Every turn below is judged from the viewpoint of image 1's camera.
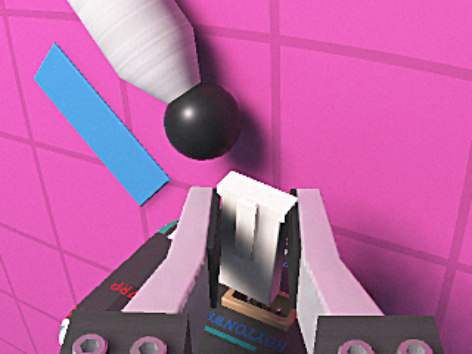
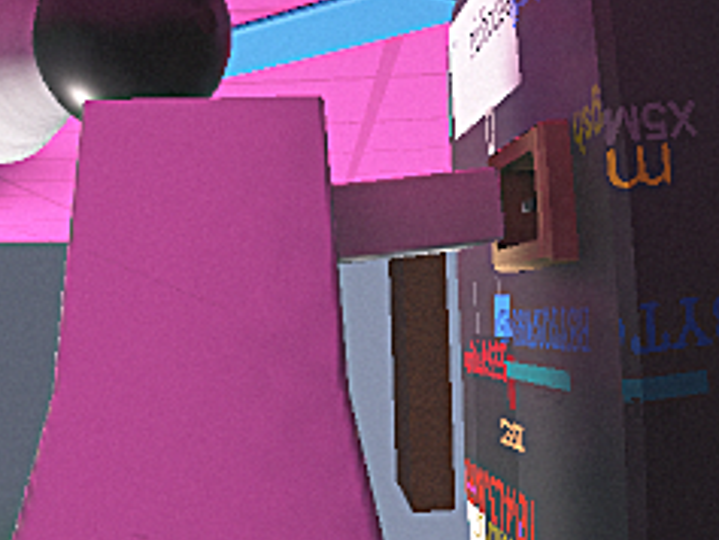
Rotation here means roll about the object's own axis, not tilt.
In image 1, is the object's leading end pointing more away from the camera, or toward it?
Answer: Away
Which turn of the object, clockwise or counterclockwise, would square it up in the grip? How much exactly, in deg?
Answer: Counterclockwise, 29°
